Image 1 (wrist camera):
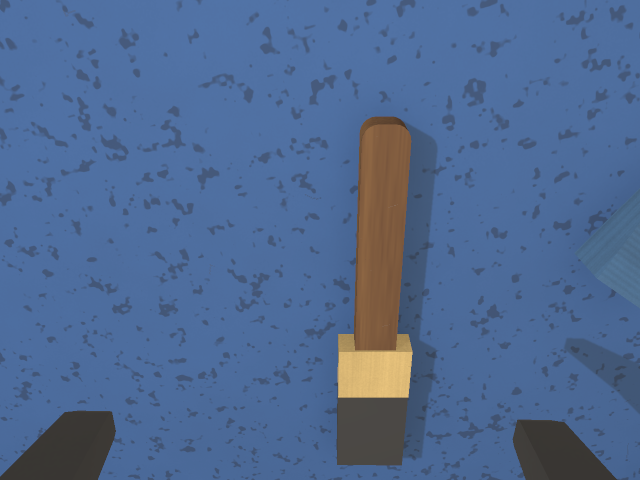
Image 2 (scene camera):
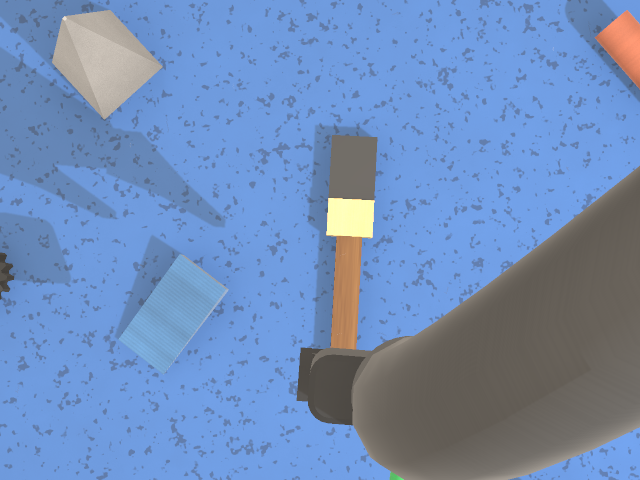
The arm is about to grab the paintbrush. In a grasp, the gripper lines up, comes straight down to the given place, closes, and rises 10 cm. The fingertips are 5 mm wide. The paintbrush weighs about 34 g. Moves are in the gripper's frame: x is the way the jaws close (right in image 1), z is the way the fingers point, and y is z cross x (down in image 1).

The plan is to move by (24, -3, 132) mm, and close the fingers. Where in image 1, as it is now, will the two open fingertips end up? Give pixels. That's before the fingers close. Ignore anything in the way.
(300, 155) and (470, 158)

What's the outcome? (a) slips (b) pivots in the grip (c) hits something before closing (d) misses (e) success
e

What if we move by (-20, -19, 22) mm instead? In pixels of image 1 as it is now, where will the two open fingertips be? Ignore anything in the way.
(30, 247) and (384, 255)
